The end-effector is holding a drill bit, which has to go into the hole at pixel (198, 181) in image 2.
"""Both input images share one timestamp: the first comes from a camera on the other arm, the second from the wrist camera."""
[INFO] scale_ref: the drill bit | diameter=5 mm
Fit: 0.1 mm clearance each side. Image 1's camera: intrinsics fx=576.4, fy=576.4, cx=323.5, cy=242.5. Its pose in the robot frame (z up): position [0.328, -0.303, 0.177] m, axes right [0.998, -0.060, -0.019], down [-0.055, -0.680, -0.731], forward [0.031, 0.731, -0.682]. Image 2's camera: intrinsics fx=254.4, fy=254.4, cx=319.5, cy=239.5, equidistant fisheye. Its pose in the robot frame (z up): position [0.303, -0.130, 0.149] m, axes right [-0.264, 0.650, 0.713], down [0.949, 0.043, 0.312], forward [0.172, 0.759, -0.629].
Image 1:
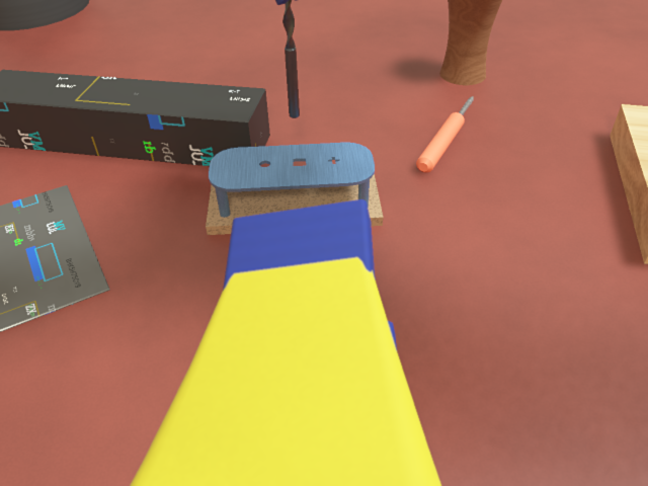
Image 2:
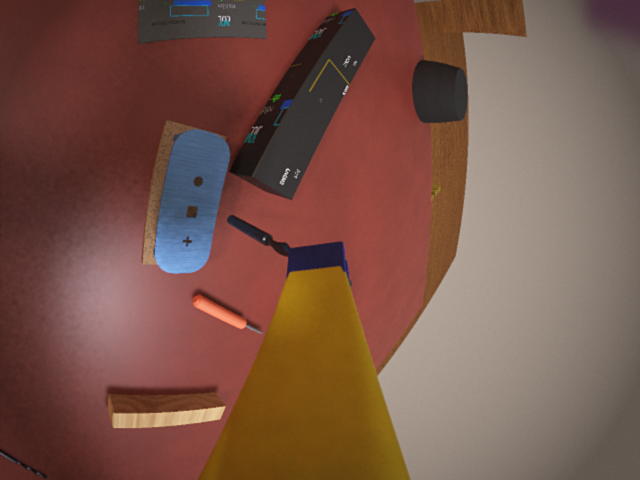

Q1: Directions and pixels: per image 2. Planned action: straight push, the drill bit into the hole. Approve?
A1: No. Move the drill bit 9.8 mm toward the top of the picture and 19.3 mm to the near side. Then push it straight in.
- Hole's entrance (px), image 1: (265, 163)
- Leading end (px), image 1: (294, 116)
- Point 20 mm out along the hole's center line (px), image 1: (261, 126)
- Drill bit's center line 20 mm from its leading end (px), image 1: (292, 76)
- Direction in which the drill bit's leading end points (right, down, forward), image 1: [0.02, 0.73, 0.68]
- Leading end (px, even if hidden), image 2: (231, 219)
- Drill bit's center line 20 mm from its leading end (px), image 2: (251, 231)
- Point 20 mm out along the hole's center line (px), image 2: (212, 187)
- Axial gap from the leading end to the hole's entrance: 14.7 mm
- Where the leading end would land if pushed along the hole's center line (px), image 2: (219, 212)
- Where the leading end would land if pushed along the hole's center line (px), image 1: (296, 143)
